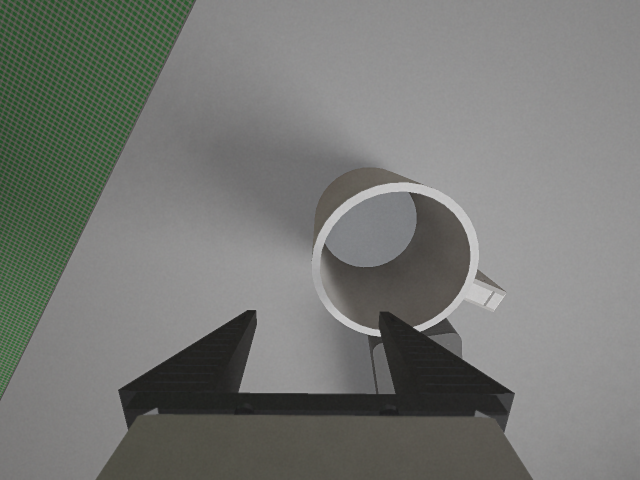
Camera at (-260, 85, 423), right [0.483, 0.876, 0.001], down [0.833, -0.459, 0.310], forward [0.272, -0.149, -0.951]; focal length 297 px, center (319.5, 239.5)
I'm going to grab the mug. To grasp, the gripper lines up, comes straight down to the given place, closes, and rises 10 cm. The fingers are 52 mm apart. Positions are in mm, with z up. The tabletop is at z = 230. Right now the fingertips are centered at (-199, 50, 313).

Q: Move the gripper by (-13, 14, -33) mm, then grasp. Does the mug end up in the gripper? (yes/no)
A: yes

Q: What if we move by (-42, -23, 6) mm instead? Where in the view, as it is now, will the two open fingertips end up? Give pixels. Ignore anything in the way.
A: (142, 268) and (279, 269)

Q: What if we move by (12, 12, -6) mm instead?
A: (296, 317) and (411, 318)

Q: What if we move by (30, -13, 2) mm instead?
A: (267, 381) and (382, 382)

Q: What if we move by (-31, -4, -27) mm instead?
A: (226, 241) and (333, 242)

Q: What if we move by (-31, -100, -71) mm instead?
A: (128, 286) and (205, 287)

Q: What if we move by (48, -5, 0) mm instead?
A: (303, 399) and (413, 400)

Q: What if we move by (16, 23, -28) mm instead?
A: (321, 291) and (421, 292)
